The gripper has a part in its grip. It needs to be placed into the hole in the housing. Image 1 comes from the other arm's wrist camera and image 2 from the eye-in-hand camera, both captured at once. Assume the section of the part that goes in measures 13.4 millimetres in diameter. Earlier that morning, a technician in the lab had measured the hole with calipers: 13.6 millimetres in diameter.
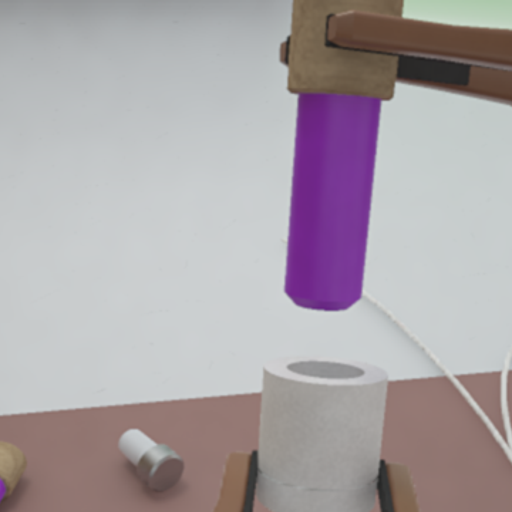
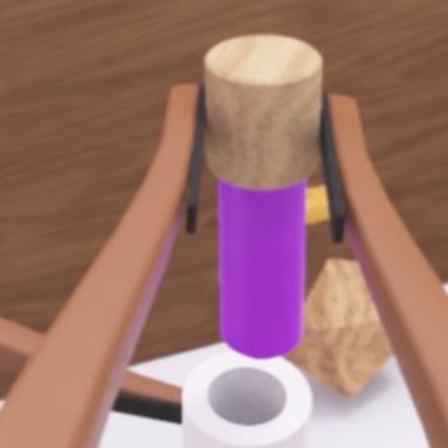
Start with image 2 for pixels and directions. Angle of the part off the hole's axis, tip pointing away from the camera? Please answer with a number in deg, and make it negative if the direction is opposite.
0
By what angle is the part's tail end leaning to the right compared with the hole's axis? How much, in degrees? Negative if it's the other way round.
-2
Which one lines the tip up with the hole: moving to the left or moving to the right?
left
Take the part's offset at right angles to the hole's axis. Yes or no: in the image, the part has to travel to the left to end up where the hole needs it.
Yes
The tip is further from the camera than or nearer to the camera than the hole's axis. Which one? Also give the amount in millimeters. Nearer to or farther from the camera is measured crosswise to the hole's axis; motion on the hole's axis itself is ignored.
1.0 mm further
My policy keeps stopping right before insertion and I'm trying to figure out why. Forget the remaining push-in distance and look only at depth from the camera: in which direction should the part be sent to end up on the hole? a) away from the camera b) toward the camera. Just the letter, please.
b
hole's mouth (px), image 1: (325, 369)
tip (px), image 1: (321, 305)
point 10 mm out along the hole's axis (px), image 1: (330, 312)
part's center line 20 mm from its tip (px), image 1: (332, 184)
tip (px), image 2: (261, 340)
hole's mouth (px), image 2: (247, 395)
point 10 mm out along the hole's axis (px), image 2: (249, 347)
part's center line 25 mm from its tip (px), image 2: (262, 209)
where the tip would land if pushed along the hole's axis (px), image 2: (258, 391)
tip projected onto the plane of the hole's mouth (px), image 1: (316, 367)
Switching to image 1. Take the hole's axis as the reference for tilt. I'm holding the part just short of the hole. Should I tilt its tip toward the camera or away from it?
Toward the camera.
